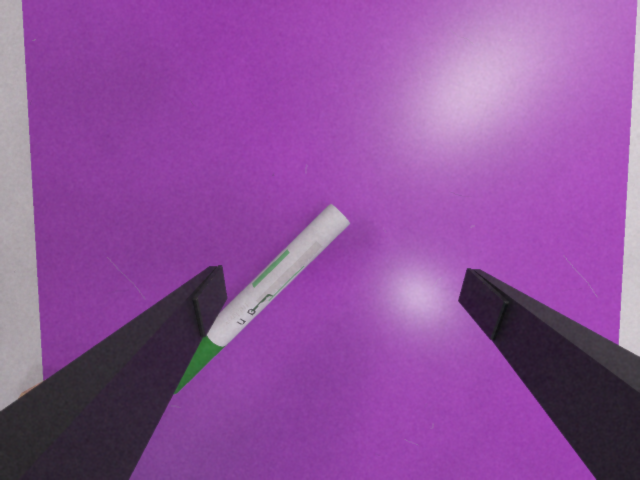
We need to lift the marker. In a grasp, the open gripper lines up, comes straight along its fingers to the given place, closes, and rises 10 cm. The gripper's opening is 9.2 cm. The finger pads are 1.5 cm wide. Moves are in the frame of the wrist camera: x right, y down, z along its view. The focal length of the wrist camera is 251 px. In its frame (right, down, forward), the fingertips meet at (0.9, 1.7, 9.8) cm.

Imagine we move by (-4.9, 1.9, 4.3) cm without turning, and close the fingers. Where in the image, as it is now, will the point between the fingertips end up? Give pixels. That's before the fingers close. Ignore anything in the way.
(250, 303)

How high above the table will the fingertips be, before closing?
1.2 cm

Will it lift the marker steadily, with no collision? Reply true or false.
false
